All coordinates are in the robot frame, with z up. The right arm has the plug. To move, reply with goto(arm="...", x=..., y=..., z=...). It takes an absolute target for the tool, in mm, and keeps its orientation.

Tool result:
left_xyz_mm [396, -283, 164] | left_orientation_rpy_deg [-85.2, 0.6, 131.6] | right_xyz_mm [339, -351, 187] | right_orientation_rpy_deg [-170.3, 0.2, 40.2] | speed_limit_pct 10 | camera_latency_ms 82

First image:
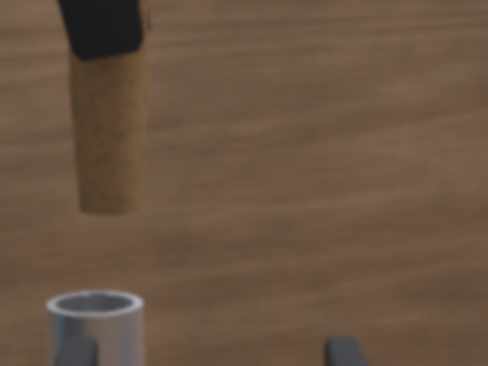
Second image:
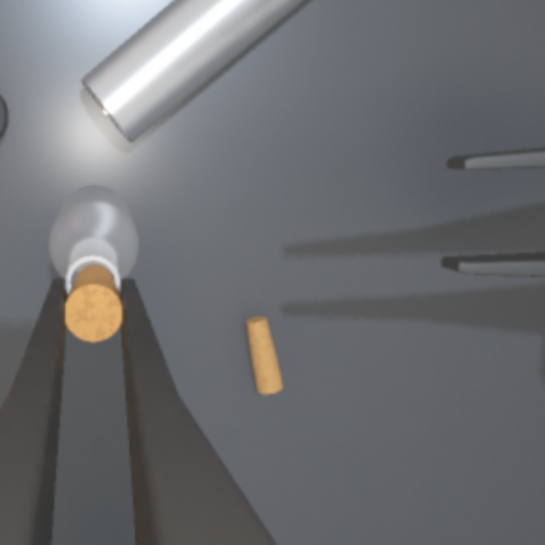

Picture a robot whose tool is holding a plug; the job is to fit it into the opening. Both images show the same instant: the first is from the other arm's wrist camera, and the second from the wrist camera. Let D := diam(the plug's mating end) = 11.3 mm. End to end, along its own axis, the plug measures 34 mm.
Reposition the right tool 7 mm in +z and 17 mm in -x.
goto(arm="right", x=322, y=-351, z=194)
